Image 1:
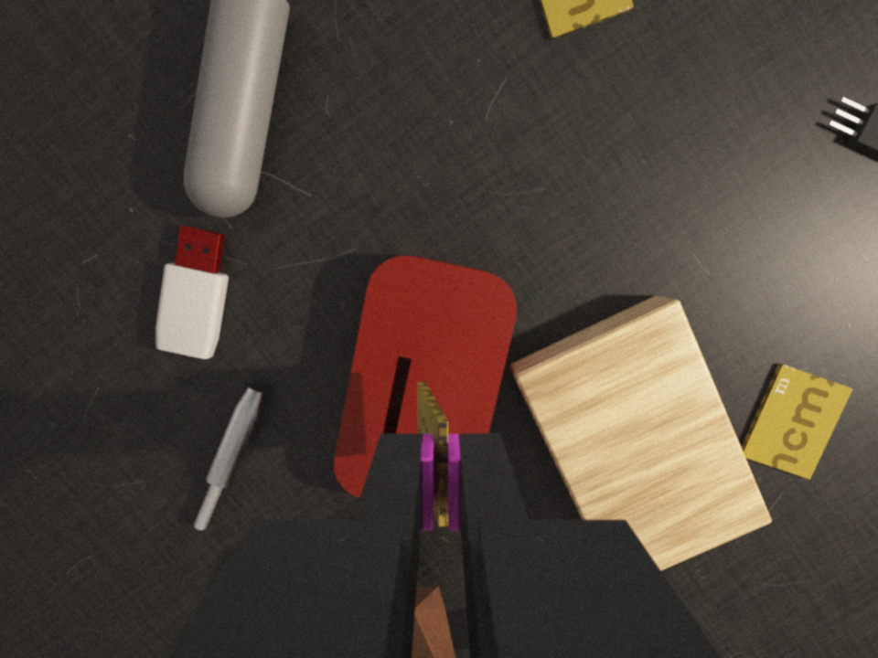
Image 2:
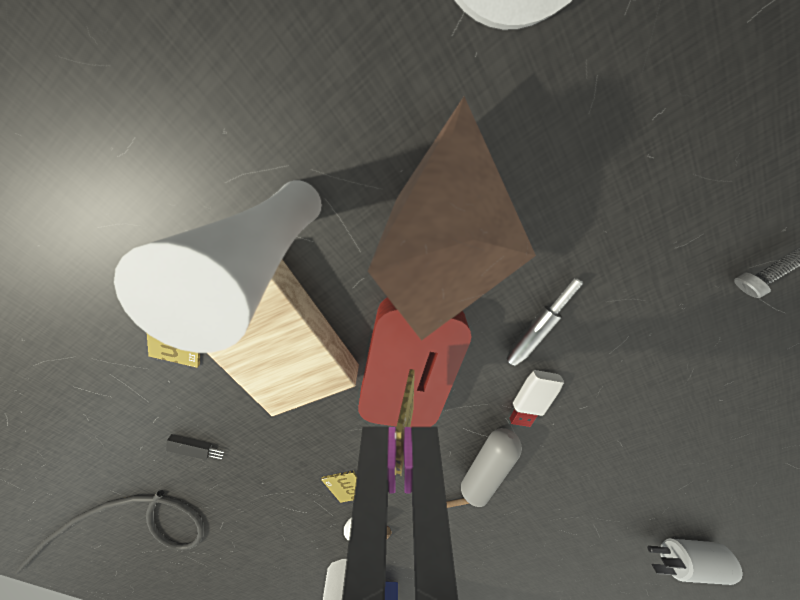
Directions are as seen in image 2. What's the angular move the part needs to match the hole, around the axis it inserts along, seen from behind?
12 degrees clockwise
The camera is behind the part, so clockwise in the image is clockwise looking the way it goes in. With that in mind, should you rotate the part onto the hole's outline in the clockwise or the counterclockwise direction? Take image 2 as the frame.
Rotate it in the clockwise direction.
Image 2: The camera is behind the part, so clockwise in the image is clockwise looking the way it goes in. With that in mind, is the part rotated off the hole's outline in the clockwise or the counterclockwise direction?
It's rotated off in the counterclockwise direction.
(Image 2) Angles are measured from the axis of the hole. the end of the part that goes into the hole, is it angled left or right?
right
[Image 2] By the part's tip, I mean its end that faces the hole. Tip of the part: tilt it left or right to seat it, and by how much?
Left by 10°
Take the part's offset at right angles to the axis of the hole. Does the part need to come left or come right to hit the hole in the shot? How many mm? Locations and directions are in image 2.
Right, 7.6 mm
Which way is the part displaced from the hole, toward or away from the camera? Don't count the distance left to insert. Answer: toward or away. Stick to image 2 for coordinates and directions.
toward
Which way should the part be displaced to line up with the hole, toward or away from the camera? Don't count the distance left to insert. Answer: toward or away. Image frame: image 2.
away
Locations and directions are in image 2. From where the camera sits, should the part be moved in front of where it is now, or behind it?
behind
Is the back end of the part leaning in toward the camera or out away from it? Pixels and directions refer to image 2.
toward
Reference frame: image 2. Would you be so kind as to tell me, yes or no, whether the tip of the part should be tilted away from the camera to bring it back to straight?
No
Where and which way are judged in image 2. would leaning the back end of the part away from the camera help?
yes
